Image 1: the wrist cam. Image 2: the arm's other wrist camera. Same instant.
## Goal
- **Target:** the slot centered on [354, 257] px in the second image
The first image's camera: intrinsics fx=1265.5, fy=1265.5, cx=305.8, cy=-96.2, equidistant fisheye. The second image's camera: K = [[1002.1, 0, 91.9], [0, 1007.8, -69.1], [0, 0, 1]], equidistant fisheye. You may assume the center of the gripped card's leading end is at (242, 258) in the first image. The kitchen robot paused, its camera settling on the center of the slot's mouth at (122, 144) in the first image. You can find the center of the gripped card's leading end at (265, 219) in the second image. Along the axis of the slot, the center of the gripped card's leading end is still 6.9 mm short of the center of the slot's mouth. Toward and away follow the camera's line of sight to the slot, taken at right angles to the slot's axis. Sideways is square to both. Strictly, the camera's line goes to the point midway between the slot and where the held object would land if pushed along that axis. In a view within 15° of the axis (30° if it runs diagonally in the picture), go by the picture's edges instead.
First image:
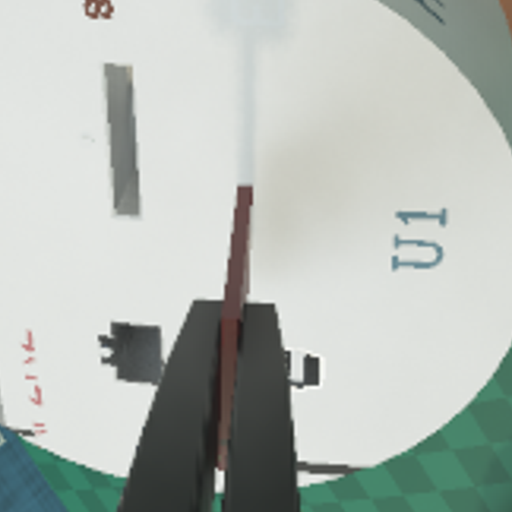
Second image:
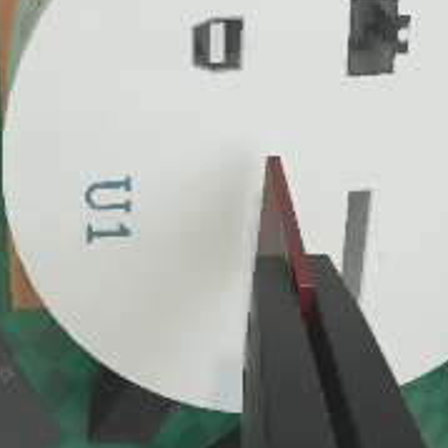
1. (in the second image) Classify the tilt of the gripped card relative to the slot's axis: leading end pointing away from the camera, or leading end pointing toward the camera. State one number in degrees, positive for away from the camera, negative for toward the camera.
-3
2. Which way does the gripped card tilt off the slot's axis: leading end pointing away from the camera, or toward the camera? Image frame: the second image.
Toward
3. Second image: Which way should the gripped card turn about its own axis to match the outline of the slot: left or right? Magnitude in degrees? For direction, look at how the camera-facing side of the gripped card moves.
Left, 2°
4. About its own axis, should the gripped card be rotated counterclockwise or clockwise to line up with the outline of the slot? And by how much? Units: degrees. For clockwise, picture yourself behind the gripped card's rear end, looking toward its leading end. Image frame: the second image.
Counterclockwise, 2°
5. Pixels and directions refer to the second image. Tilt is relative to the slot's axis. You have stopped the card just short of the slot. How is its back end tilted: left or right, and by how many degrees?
Left, 7°
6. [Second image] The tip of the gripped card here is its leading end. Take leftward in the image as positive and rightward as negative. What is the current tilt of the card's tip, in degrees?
-7°
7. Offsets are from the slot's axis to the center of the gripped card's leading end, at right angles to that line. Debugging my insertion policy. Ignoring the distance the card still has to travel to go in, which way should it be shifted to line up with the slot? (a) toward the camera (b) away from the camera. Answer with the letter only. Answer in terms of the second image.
b
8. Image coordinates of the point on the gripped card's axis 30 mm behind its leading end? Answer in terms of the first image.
(229, 388)
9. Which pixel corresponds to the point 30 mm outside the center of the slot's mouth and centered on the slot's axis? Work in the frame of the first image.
(68, 276)
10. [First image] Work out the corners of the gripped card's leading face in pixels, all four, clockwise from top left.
(237, 184), (252, 184), (247, 327), (233, 326)
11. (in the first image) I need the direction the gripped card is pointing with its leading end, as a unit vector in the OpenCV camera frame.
[0.01, -0.28, 0.96]
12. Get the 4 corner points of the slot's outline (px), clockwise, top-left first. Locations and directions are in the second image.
(349, 193), (371, 190), (357, 317), (336, 320)
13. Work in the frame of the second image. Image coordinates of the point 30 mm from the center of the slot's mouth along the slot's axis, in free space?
(411, 356)
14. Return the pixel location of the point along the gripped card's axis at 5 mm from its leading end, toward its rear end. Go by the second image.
(269, 238)
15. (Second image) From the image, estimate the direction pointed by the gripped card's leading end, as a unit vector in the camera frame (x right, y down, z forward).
[0.02, -0.32, 0.95]
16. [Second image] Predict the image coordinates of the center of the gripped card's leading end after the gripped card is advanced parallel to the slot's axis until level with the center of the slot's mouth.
(256, 200)
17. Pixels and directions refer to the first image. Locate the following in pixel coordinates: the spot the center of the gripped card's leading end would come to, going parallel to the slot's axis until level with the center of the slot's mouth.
(249, 228)
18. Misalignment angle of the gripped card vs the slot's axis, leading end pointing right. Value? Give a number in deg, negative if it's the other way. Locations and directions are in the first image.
-3
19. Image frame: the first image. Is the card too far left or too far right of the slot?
right
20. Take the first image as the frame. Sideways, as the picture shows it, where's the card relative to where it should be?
Too far right
